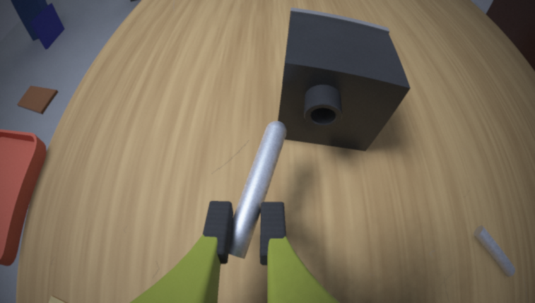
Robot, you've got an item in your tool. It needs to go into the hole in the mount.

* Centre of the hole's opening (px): (323, 116)
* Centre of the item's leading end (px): (279, 123)
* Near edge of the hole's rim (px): (324, 108)
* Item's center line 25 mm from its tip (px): (259, 177)
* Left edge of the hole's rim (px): (310, 115)
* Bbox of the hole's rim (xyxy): [310, 108, 335, 124]
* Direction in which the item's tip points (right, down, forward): [0.31, -0.86, 0.40]
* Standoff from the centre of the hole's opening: 0.3 cm
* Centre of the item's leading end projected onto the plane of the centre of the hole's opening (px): (279, 117)

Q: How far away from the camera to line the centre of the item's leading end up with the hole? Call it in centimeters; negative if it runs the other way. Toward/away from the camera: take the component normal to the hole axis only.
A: -0.3

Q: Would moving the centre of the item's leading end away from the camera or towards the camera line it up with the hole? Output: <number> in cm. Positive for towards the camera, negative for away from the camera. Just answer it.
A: 0.3

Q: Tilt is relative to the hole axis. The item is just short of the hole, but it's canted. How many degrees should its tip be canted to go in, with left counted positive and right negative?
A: +10°

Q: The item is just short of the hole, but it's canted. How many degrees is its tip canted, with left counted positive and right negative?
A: -10°

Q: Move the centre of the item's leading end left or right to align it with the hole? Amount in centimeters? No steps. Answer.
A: 1.8 cm right

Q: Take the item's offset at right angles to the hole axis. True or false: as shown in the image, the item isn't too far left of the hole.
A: False

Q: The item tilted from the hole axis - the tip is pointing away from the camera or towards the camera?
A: Towards

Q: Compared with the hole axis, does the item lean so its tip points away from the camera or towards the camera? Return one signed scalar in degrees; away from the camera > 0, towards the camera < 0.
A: -4
